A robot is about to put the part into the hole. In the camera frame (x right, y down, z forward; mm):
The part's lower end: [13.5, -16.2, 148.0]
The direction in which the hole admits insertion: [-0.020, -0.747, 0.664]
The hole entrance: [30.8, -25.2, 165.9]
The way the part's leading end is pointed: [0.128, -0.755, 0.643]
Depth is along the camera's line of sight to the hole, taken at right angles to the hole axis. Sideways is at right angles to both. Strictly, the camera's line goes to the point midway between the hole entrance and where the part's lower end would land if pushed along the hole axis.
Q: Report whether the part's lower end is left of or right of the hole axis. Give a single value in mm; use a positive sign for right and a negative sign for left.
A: -16

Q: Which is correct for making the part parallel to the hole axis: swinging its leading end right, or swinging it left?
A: left

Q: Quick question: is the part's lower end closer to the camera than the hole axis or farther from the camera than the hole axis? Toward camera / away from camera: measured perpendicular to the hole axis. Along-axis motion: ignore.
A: closer
